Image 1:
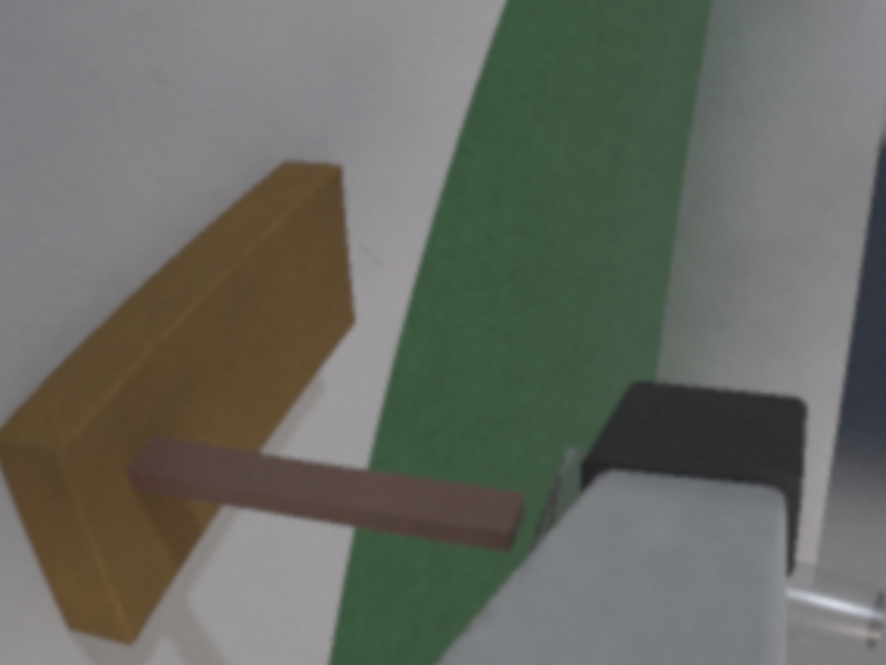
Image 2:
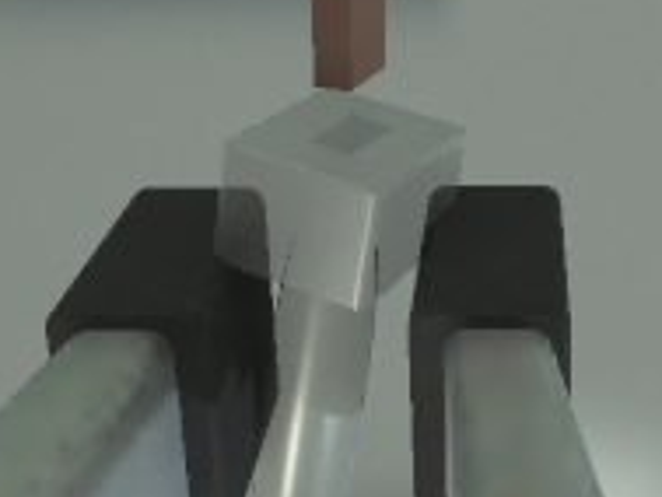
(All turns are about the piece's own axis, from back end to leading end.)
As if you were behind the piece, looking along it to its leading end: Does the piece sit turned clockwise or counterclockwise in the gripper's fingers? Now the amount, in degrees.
20.0° counterclockwise

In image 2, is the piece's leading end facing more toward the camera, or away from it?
Toward

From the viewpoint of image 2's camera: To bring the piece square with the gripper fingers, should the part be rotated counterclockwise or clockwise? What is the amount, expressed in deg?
20.0° counterclockwise

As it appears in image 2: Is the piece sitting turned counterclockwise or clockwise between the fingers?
Clockwise
